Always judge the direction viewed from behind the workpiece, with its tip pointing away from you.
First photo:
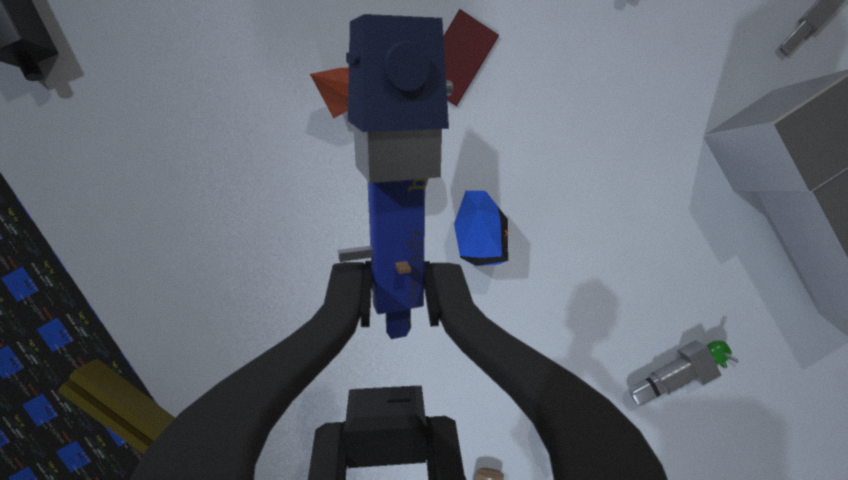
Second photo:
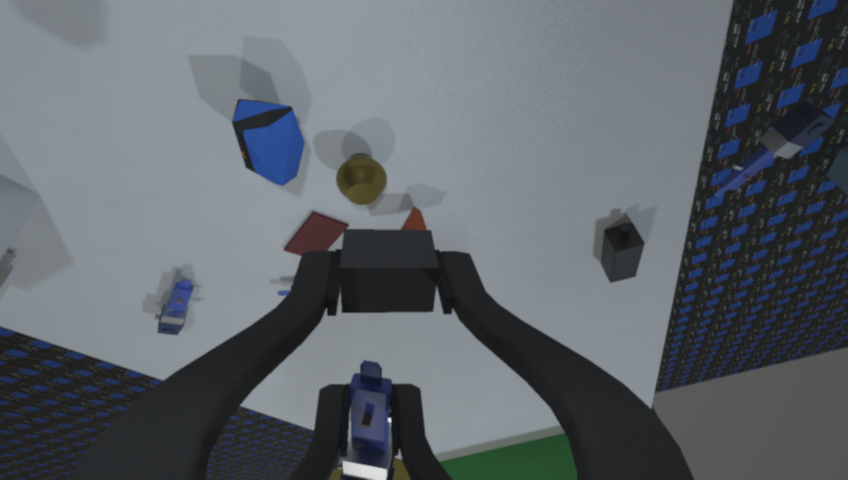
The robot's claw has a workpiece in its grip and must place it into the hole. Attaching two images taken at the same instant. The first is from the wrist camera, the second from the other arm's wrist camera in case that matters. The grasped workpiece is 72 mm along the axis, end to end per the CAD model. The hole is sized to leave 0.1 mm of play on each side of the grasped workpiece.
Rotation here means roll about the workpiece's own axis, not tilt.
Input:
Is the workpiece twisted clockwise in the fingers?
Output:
no
